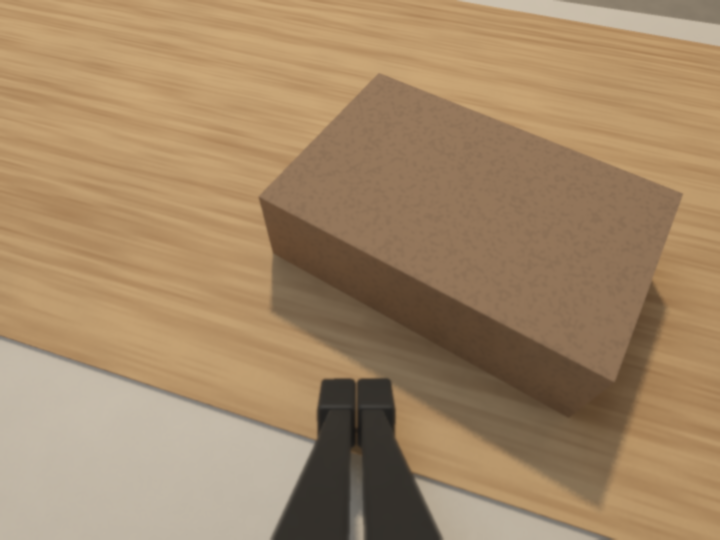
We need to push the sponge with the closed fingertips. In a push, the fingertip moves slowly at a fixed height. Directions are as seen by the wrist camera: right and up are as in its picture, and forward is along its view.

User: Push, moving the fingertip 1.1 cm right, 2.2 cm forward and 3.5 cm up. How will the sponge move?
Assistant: It slides, and turns clockwise by about 10° (seen from above).
